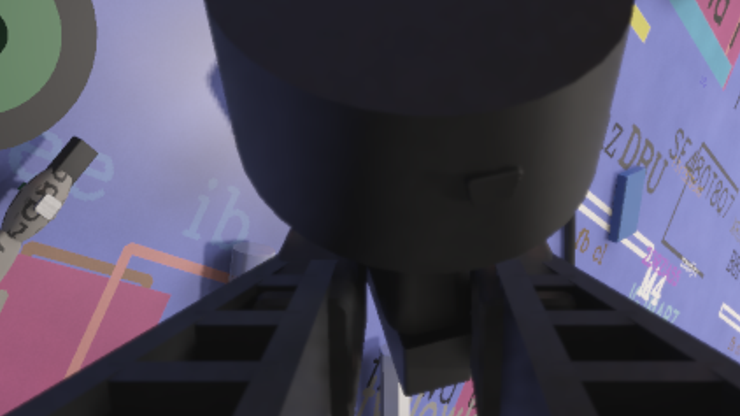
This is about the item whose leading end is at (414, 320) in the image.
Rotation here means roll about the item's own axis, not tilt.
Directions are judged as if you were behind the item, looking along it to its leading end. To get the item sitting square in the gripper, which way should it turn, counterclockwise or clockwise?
clockwise
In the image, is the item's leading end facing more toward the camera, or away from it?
away
